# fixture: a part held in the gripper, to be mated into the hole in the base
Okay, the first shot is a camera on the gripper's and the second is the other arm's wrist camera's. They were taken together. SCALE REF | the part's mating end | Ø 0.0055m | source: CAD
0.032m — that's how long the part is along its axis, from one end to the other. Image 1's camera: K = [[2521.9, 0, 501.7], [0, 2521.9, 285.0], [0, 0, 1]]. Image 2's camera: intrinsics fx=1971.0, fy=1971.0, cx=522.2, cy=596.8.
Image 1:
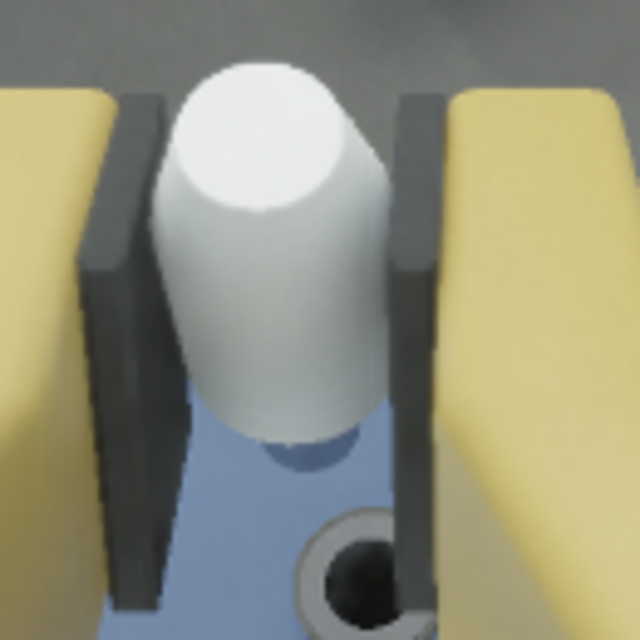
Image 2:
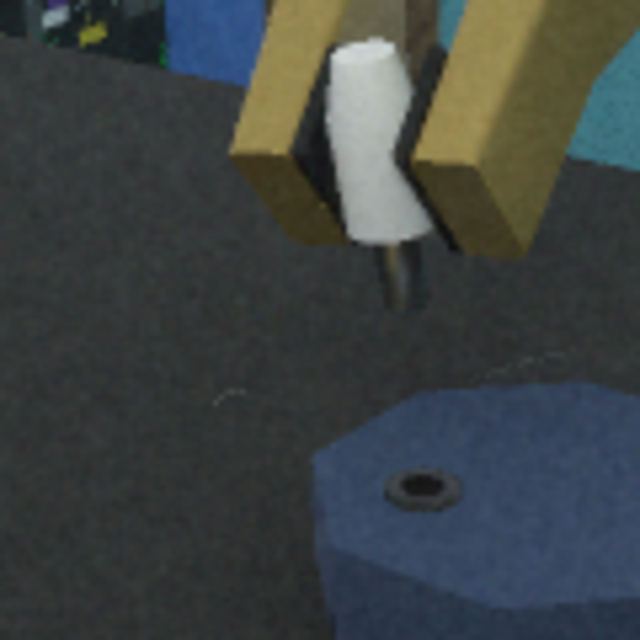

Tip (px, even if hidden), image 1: (310,430)
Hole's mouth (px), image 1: (370,583)
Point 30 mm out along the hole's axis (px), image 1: (272,444)
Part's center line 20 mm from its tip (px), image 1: (280,260)
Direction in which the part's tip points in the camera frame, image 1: [0.00, 0.45, 0.89]
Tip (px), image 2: (407,307)
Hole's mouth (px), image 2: (423,486)
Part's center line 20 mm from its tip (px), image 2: (380,151)
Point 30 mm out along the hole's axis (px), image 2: (423,266)
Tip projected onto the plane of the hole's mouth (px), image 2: (408,491)
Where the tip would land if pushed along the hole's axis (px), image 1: (386,549)

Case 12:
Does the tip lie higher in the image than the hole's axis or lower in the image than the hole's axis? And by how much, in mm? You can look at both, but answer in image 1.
2.1 mm higher

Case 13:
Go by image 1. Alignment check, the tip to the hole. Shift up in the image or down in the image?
Down

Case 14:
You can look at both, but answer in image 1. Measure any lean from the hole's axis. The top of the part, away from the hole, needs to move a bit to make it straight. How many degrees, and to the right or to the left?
6.8° to the left

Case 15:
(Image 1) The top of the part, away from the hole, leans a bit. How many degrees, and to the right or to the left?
6.8° to the right

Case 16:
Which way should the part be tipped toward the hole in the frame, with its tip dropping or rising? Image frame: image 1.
rising

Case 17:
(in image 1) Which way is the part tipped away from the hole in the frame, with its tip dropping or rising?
dropping

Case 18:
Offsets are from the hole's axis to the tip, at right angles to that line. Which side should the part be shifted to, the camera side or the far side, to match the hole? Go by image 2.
The far side, 1.5 mm.
